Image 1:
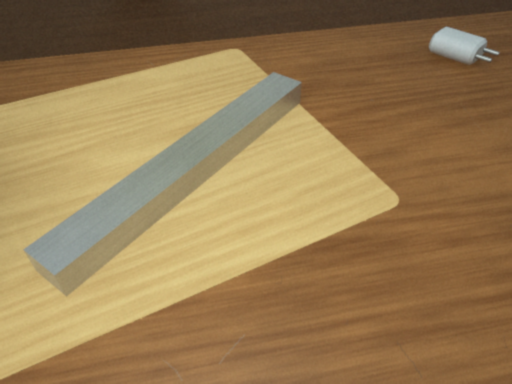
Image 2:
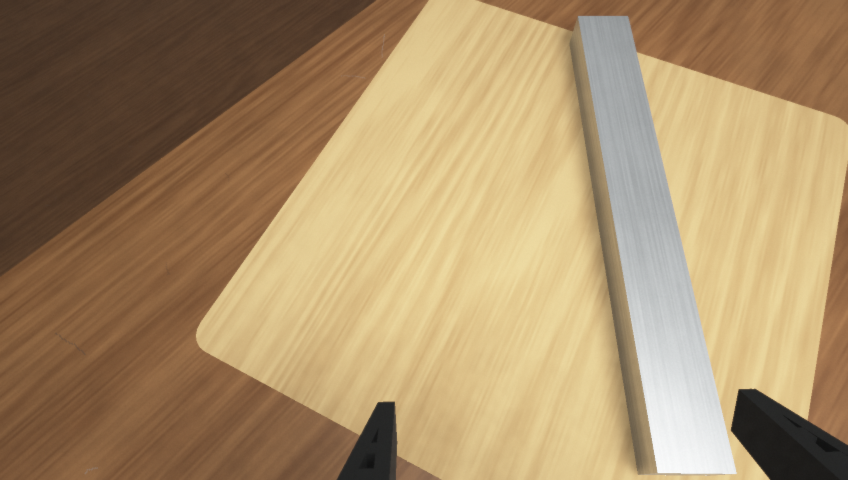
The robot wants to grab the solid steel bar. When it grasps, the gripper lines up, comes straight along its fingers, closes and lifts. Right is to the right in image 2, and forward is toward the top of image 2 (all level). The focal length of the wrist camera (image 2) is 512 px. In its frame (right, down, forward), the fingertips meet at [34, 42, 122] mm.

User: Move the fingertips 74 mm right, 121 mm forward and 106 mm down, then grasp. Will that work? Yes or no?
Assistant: Yes
